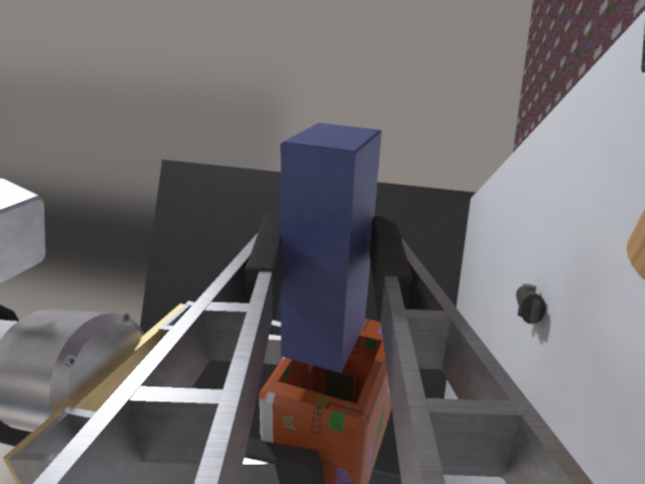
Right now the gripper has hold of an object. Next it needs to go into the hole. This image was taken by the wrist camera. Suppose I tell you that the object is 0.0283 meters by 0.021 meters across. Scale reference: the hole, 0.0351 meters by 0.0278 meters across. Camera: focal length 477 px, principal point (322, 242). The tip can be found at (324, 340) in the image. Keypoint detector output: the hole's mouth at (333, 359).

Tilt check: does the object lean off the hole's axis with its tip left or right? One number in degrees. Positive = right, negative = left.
0
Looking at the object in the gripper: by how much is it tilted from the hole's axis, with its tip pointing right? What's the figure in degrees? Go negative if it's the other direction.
0
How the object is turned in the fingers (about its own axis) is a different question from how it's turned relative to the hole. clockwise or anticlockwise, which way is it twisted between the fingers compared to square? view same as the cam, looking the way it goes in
clockwise
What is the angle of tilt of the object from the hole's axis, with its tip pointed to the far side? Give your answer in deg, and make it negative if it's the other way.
0
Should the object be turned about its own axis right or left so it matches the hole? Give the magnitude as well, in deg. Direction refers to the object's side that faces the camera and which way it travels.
0°
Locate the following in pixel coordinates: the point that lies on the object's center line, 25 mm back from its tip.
(327, 279)
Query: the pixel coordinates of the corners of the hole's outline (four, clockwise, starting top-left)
(314, 324), (382, 340), (356, 404), (277, 381)
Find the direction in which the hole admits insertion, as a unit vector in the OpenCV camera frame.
[-0.03, 0.90, 0.44]
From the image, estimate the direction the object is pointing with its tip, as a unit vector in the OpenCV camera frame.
[-0.04, 0.90, 0.44]
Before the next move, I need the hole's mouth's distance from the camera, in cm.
17.7 cm
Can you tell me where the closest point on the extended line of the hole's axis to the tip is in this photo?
(334, 340)
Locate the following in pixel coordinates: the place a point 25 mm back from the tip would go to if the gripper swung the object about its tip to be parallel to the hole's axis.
(327, 279)
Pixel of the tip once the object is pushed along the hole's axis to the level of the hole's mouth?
(324, 359)
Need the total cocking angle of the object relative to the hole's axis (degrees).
0°
